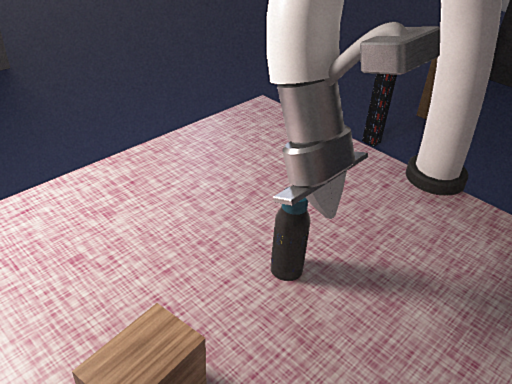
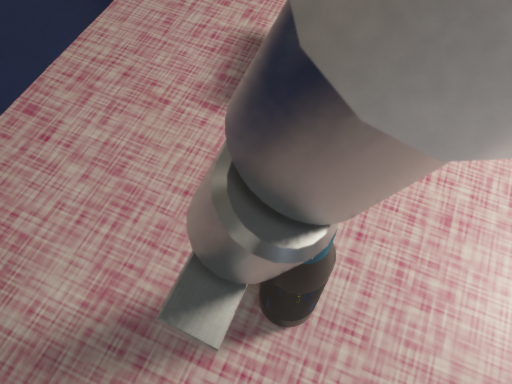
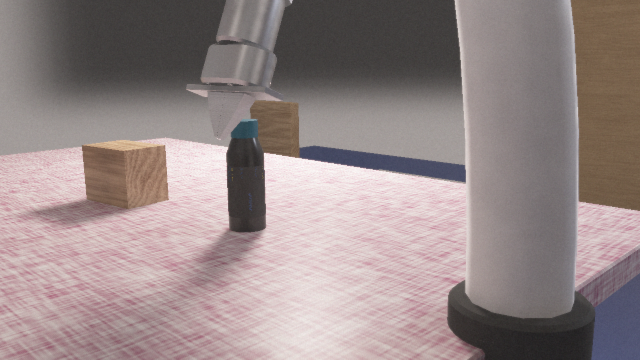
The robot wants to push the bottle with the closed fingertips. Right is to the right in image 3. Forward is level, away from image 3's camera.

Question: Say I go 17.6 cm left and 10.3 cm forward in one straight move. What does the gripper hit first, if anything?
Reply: Nothing
